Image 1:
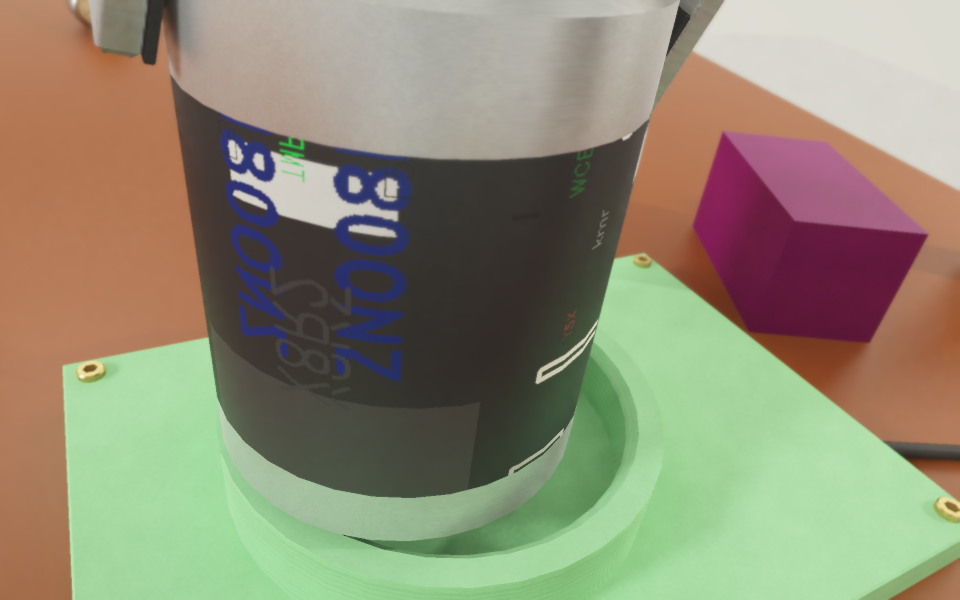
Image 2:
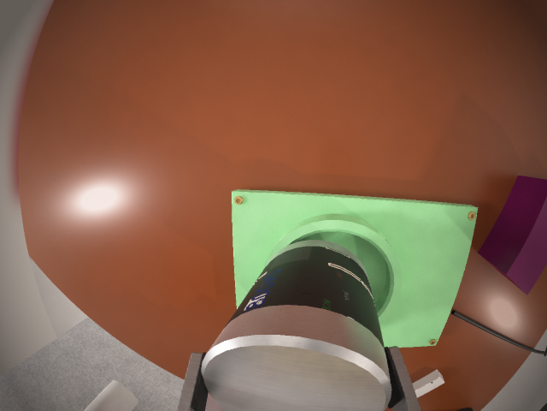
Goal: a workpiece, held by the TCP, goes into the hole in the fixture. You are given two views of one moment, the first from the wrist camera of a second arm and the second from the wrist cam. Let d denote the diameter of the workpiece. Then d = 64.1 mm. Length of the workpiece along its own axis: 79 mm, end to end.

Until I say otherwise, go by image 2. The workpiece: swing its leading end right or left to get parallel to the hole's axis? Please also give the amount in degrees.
0°

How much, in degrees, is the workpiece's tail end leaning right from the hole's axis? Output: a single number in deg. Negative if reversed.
0
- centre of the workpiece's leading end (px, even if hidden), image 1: (401, 403)
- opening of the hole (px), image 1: (447, 389)
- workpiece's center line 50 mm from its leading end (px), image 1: (415, 156)
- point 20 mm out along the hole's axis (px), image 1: (456, 307)
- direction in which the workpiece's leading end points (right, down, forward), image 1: [-0.11, 0.82, 0.56]
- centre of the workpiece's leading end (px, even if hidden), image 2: (314, 289)
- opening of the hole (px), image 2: (331, 289)
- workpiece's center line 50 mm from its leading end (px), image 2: (303, 348)
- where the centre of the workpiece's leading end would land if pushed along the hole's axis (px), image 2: (314, 289)
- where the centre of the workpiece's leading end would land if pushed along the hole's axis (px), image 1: (401, 403)
